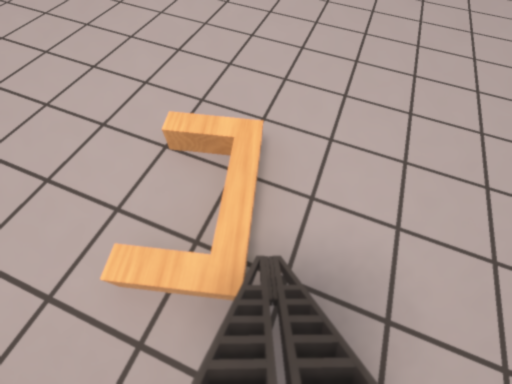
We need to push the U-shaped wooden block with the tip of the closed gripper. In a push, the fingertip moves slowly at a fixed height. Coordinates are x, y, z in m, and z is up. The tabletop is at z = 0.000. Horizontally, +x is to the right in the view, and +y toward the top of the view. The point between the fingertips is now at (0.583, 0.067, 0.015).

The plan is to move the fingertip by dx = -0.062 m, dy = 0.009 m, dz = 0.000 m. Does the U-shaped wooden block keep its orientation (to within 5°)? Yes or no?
No

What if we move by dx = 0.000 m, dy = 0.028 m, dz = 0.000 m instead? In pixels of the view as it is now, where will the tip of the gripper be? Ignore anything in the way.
(267, 207)

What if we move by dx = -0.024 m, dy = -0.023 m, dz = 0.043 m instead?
(197, 298)
